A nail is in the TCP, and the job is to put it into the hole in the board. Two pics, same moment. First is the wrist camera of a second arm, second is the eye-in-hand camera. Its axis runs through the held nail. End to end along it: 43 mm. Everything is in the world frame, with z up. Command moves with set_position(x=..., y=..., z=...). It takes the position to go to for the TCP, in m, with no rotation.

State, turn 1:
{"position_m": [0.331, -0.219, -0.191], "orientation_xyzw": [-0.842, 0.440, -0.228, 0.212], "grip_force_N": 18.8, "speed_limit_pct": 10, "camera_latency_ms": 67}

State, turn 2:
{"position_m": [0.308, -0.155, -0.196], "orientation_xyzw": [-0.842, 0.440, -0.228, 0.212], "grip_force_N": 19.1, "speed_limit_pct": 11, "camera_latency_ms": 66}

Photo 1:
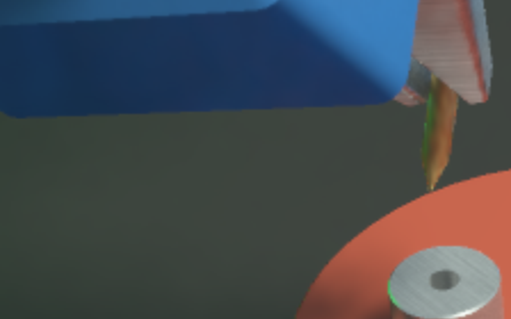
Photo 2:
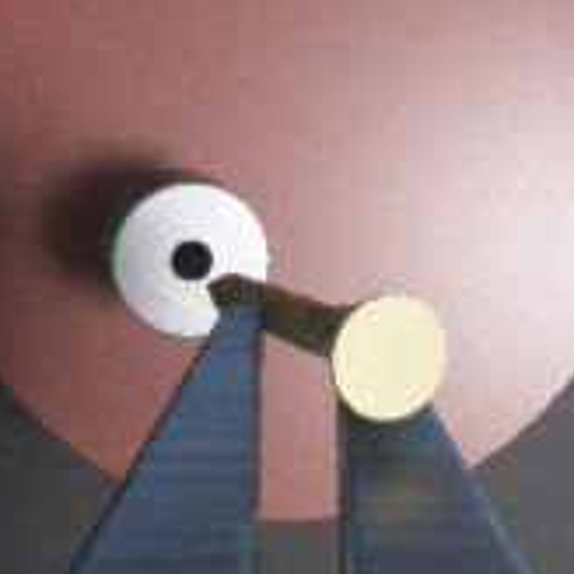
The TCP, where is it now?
[0.308, -0.155, -0.196]

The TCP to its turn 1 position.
set_position(x=0.331, y=-0.219, z=-0.191)

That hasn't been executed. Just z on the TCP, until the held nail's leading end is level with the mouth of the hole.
set_position(x=0.308, y=-0.155, z=-0.215)
